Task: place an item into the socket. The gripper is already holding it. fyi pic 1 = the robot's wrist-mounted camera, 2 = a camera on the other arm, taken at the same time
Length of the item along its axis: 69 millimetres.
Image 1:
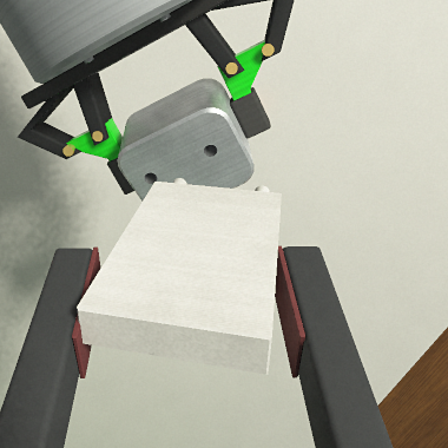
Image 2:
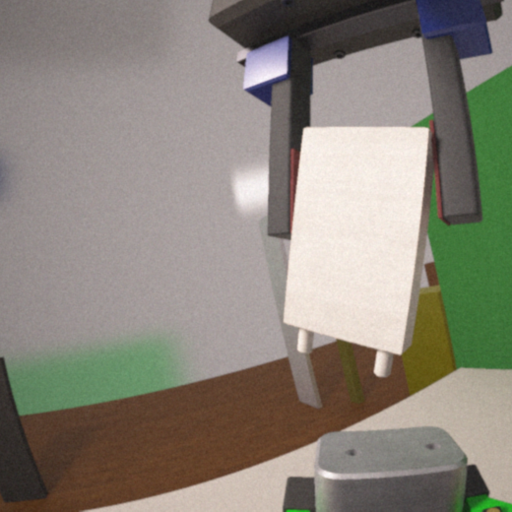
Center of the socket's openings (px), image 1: (180, 164)
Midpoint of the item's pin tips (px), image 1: (220, 187)
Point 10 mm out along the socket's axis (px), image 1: (179, 178)
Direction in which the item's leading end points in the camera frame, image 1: [0.22, -0.42, 0.88]
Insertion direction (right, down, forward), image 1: [0.01, -0.53, 0.85]
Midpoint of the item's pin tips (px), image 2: (341, 363)
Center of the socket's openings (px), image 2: (393, 450)
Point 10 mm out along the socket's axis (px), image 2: (394, 422)
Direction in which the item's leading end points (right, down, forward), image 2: [-0.11, 0.99, 0.04]
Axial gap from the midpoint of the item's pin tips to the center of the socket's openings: 31.3 mm
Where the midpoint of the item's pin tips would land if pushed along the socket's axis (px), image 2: (343, 456)
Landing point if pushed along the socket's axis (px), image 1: (215, 141)

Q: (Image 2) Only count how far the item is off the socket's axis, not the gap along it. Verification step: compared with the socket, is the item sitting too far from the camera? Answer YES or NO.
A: NO

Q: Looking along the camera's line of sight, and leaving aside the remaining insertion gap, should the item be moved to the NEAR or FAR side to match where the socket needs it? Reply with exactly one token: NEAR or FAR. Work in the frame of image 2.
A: FAR

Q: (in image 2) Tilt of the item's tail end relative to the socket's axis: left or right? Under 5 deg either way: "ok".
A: Right

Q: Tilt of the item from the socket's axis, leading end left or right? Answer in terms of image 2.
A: Left

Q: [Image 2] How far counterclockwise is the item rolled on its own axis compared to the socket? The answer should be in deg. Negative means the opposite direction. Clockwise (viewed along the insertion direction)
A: -28

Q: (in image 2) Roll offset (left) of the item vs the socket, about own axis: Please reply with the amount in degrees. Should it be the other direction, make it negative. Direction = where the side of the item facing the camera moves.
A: 28

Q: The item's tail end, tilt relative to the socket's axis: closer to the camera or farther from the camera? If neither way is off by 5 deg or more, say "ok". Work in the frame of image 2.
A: Closer

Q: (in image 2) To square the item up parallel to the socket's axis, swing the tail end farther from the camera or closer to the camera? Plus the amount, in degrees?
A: 11 deg farther

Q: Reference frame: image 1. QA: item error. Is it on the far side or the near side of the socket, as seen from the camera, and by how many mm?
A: Near side, 9.2 mm

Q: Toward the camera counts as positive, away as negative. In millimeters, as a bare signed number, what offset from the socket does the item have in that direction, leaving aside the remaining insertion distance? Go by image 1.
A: 9.2

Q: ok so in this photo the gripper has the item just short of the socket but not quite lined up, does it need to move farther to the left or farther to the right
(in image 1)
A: farther to the left
